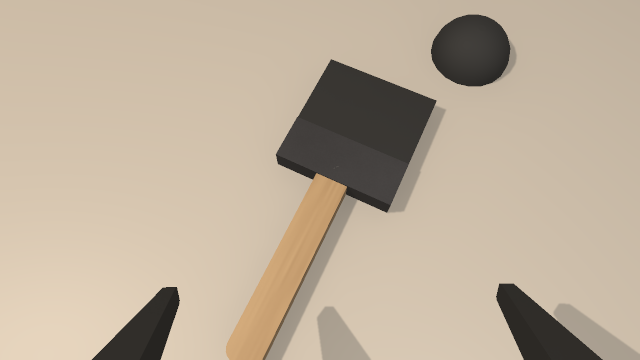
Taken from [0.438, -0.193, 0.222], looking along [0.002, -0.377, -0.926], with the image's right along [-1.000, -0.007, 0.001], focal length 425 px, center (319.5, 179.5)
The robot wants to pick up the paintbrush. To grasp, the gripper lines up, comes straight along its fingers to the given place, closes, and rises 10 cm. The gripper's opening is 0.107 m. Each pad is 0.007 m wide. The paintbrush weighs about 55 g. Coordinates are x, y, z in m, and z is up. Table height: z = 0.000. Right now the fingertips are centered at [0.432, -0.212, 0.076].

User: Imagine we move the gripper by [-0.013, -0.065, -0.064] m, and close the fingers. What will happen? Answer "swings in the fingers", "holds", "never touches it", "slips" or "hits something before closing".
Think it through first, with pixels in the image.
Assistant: Open fingertips: [255, 183] and [456, 181]
Their height above the table: 0.012 m
Way in: clear.
The fingers overlap it by 0.006 m from their tips.
They meet a corner or a slope.
That's too steep for friction to hold.
Answer: slips

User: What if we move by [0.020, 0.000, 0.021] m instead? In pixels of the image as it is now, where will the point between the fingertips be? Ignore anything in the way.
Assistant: [271, 281]

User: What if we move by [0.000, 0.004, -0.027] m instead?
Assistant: [335, 312]

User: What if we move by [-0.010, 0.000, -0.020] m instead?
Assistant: [363, 299]

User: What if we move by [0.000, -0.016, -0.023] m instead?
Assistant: [335, 257]

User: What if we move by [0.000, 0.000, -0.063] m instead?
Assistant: [332, 309]

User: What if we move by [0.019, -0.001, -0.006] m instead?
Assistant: [283, 289]

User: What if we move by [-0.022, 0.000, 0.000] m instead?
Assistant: [402, 292]
